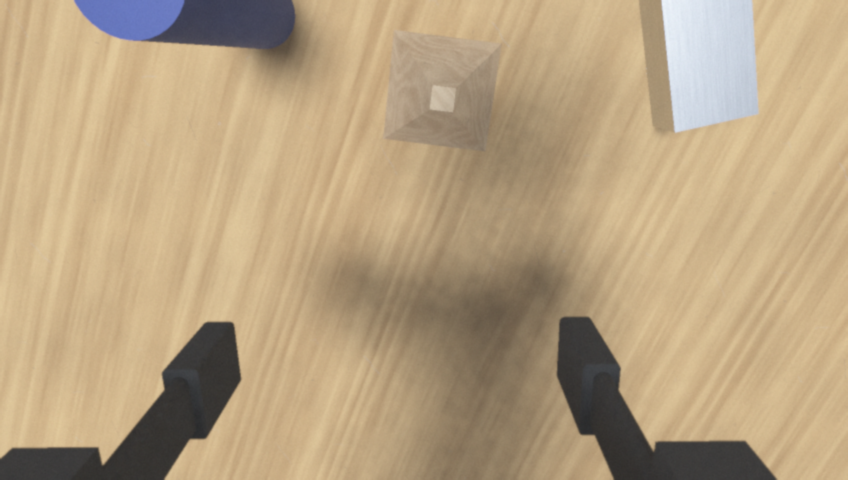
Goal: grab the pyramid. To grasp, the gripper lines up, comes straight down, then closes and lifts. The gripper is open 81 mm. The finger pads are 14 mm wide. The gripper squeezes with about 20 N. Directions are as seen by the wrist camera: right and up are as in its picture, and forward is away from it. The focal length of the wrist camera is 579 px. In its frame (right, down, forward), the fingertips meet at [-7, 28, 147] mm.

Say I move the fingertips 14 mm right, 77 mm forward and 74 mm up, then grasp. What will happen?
It's held firmly, and lifts cleanly.
